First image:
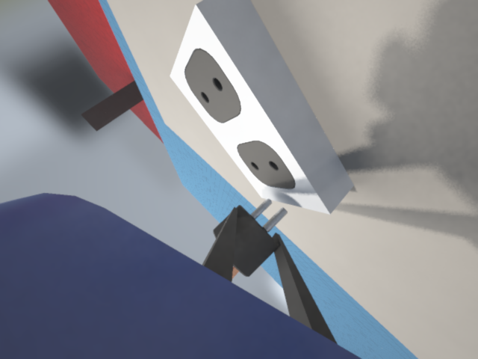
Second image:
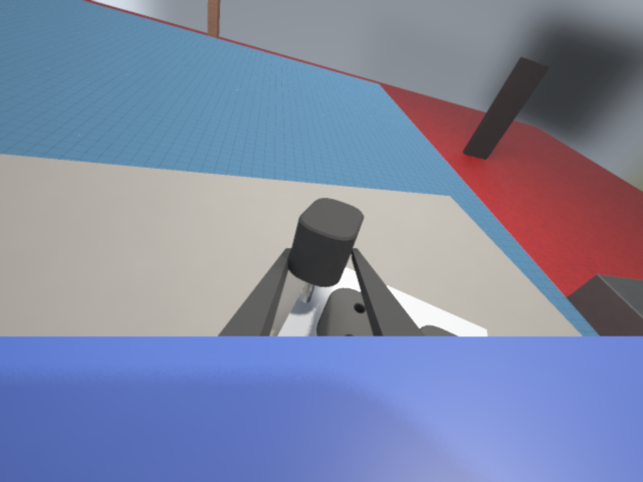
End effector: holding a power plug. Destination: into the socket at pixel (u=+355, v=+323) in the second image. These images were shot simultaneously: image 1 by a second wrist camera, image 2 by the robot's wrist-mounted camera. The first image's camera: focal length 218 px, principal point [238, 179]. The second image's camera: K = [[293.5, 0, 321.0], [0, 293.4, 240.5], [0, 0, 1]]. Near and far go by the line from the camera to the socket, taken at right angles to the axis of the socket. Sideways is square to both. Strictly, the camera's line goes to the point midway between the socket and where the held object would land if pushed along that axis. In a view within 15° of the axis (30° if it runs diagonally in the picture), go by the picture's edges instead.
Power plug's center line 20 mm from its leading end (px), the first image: [252, 229]
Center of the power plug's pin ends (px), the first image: [277, 204]

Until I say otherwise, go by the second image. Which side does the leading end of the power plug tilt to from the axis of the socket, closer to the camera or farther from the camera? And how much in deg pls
10.8° closer

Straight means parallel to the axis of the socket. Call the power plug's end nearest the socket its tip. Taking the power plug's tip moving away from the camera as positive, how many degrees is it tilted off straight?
-10.8°
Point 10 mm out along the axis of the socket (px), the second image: [362, 310]
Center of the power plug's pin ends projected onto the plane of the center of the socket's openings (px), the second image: [309, 294]
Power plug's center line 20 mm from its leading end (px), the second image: [322, 252]

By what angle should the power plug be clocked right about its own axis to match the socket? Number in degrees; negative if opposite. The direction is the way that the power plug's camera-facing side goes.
0.3
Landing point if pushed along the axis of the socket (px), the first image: [282, 198]
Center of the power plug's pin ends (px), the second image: [311, 288]
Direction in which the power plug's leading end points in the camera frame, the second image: [-0.25, 0.85, 0.47]
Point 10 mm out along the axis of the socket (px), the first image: [250, 178]
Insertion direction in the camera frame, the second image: [-0.26, 0.73, 0.64]

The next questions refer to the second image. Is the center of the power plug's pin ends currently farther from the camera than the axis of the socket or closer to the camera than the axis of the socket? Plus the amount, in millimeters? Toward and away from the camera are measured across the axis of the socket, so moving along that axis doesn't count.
3 mm farther

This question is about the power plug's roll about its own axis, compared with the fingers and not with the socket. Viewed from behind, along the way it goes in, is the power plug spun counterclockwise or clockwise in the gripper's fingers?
clockwise

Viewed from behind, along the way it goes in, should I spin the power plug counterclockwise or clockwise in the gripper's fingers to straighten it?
counterclockwise
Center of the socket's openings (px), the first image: [263, 166]

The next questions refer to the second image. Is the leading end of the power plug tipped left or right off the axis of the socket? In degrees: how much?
4.5° right

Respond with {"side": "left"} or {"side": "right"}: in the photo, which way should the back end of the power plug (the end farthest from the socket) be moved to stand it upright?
{"side": "right"}
